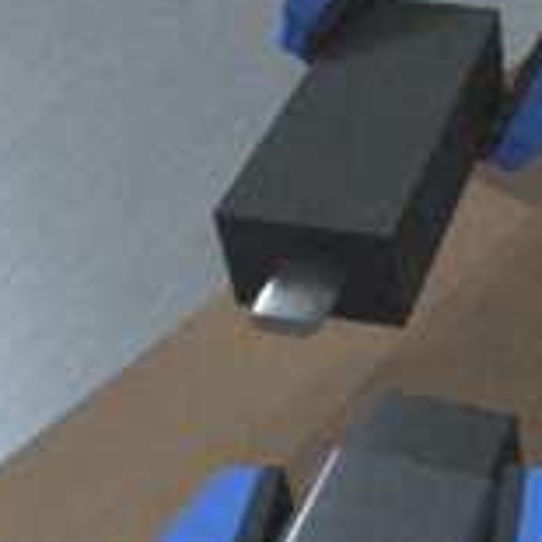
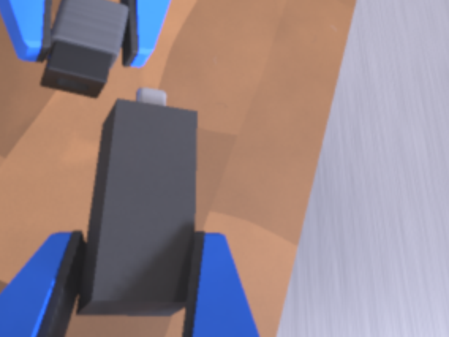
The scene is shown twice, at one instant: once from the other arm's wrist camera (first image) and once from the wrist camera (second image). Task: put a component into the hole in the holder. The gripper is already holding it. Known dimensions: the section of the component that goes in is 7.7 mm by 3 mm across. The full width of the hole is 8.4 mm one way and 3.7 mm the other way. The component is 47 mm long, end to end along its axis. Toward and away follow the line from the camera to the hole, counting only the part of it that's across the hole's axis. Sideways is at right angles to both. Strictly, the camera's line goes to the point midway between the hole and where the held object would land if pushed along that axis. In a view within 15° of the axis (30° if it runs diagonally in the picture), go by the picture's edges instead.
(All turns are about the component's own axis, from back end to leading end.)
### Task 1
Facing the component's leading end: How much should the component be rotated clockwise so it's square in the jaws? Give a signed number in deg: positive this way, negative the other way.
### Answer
26

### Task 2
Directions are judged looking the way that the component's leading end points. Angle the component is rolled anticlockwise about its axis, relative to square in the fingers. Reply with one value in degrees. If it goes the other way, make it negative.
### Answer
-26

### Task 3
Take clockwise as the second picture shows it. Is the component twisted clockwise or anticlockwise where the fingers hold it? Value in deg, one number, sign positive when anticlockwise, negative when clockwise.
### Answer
-26
